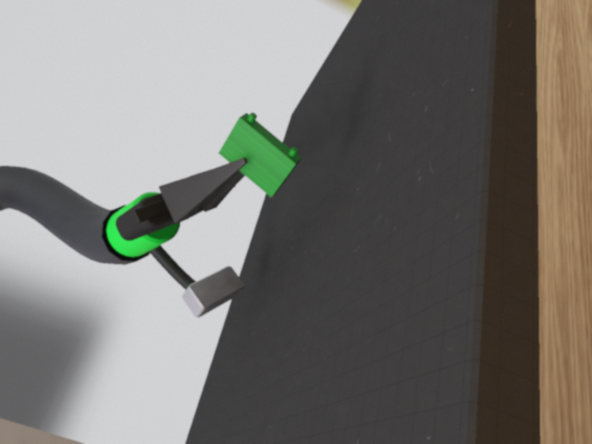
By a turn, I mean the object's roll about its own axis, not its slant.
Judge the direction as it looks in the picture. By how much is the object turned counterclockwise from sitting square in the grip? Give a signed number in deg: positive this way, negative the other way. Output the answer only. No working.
17

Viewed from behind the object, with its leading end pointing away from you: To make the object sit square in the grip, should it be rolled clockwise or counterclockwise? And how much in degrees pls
counterclockwise, 17 deg

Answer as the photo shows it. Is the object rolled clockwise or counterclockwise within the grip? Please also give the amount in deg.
counterclockwise, 17 deg
